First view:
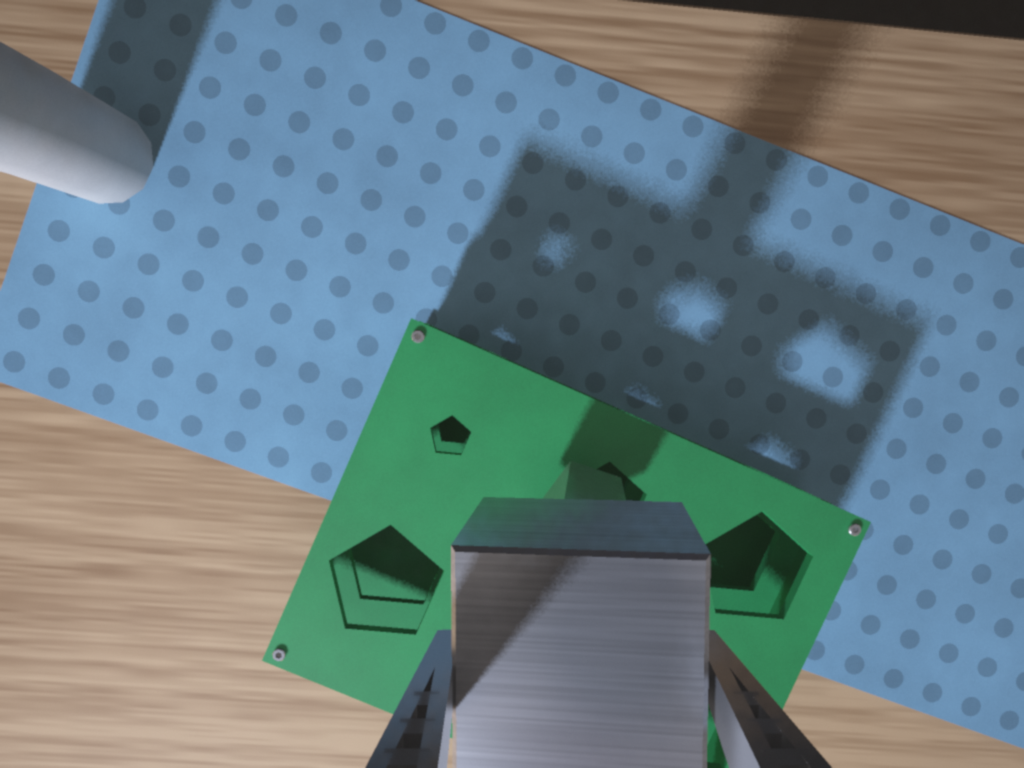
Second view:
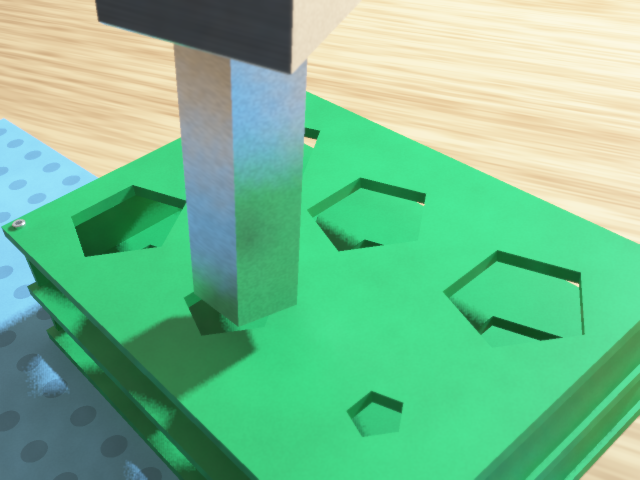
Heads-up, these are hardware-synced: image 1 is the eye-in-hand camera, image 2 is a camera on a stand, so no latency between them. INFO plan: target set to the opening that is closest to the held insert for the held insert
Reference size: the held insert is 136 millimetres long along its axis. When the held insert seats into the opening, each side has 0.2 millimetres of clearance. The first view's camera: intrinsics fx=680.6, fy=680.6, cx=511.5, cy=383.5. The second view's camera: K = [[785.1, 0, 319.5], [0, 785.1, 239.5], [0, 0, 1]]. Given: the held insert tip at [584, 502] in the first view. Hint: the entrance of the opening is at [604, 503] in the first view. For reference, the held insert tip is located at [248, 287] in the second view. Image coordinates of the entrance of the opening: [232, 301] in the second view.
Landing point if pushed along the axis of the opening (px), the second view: [253, 315]
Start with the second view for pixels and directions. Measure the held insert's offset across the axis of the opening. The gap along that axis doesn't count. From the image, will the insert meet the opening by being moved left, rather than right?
Yes
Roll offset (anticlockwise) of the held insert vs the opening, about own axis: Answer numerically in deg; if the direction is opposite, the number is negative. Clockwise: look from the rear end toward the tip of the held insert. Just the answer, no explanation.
24
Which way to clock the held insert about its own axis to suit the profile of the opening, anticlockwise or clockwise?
Clockwise
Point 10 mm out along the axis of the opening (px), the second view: [227, 279]
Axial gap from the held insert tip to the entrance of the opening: 12.7 mm
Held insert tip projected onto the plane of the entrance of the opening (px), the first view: [580, 495]
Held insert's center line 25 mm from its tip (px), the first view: [583, 519]
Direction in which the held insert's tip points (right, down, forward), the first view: [0.12, -0.07, 0.99]
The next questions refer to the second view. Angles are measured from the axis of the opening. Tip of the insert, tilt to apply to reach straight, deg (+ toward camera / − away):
5°
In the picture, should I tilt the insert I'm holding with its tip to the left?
No
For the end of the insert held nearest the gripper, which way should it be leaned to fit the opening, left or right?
left
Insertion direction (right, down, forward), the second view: [0.09, 0.78, 0.63]
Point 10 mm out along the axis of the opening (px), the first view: [609, 509]
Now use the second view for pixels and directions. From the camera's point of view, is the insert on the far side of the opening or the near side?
The near side
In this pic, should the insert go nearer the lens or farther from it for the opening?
Farther
